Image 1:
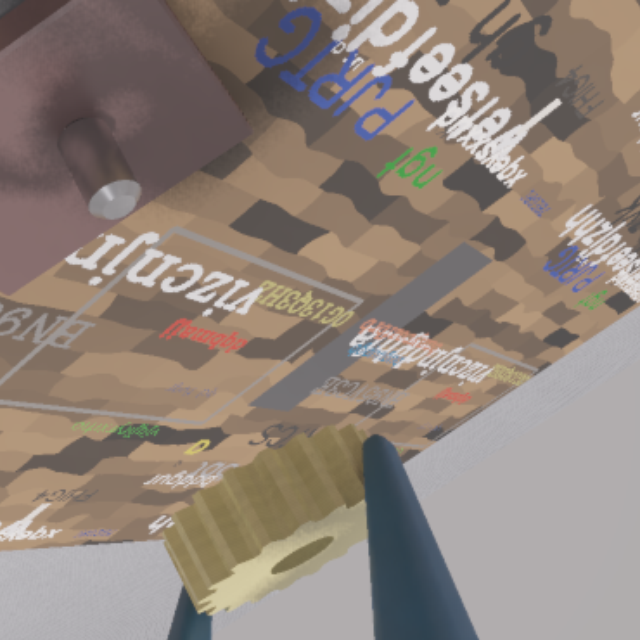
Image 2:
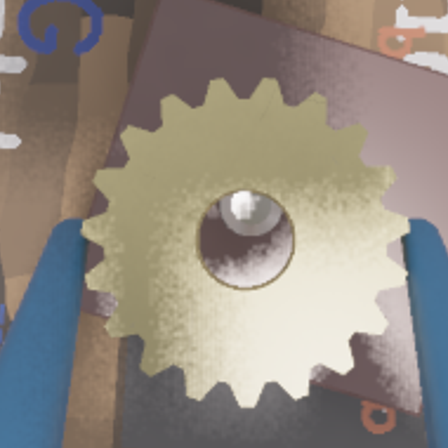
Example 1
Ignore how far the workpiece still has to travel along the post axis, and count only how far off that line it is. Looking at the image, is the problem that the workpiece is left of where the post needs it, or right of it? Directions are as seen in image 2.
It's left of it.
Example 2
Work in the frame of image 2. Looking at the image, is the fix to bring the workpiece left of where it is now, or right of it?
The fix is to bring it right.
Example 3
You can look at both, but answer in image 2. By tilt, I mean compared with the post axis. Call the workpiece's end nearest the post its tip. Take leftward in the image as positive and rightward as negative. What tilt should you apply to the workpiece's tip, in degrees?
2°
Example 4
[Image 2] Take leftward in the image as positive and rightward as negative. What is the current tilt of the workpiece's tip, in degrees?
-2°
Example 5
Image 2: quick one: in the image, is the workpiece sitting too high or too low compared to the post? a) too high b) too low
b
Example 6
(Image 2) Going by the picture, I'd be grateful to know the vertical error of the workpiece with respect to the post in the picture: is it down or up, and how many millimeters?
Down, 5.2 mm
